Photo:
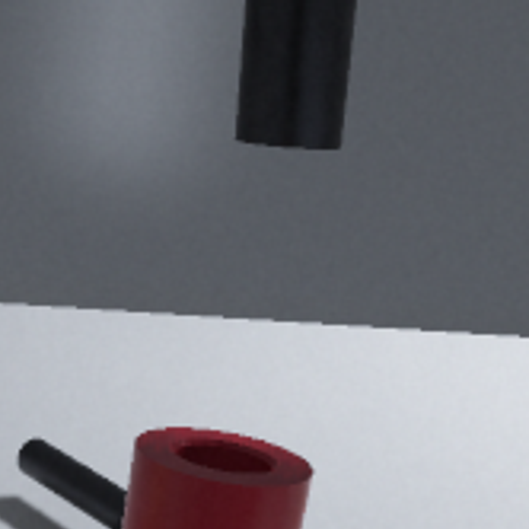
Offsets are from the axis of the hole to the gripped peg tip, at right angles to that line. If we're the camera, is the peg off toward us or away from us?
toward us

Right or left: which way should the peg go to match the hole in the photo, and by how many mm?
Left, 1 mm

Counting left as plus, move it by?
1 mm

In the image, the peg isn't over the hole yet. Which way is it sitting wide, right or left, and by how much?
Right, 1 mm

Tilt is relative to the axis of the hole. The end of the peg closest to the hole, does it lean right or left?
It leans right.
